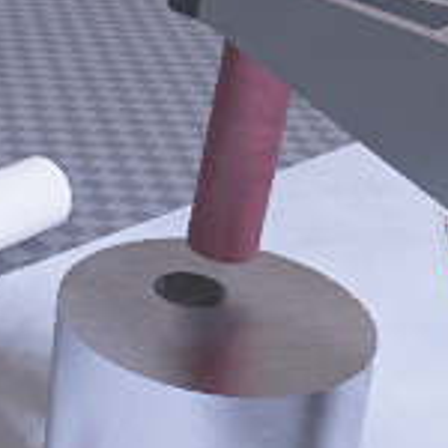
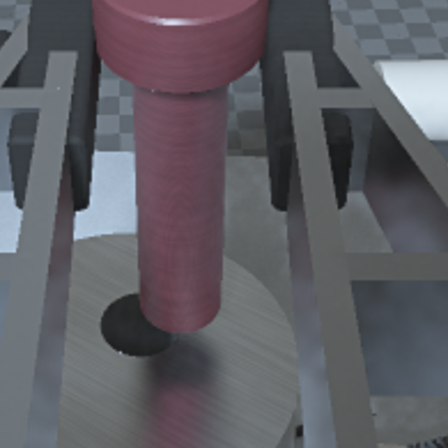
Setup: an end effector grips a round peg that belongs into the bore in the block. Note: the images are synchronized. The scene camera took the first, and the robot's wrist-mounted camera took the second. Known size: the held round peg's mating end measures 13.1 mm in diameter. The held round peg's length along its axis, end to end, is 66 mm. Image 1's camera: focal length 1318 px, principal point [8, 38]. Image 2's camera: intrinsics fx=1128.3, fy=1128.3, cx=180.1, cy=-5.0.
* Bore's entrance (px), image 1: [190, 289]
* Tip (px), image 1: [221, 245]
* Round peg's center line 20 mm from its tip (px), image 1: [242, 145]
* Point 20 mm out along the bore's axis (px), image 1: [202, 187]
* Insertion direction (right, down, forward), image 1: [-0.07, 0.95, 0.30]
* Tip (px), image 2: [180, 298]
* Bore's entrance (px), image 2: [140, 323]
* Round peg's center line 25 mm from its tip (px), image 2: [180, 191]
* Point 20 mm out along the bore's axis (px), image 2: [138, 235]
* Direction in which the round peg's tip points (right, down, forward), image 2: [0.00, 0.79, 0.61]
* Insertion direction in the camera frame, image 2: [0.00, 0.84, 0.55]
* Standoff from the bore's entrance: 7.3 mm
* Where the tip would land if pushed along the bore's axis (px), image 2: [180, 329]
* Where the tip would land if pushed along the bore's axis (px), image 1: [217, 281]
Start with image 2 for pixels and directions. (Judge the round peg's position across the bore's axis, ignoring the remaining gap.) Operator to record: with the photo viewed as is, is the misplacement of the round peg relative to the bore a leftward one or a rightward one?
Rightward
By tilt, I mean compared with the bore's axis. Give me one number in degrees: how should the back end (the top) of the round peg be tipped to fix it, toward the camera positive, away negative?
-5°
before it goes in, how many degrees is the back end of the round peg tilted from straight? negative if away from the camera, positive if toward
+5°
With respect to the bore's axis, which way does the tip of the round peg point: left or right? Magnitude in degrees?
0°
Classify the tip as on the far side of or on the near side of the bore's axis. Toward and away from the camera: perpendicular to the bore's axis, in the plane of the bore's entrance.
Near side
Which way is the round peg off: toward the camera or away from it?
Toward the camera, 1.3 mm.
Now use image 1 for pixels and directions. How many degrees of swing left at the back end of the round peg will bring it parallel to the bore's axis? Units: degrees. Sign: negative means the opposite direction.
4
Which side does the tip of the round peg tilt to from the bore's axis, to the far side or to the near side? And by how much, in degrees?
3° to the far side
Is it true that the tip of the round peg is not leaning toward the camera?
Yes
